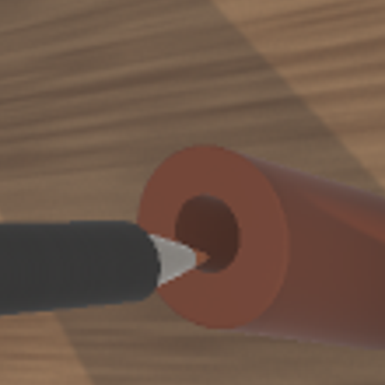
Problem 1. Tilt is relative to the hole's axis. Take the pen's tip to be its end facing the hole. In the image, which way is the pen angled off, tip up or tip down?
Tip up
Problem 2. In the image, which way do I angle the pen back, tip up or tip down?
Tip down
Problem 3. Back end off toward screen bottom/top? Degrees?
Toward screen bottom, 6.2°
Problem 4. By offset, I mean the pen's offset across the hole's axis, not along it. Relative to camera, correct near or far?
Far
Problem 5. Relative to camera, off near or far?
Near
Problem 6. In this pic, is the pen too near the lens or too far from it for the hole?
Too near
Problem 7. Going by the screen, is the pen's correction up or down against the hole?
The correction is up on the screen.
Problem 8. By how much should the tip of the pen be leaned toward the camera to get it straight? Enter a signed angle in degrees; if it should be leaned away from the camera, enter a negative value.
4.8°
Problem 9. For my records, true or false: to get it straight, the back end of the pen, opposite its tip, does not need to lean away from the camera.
False
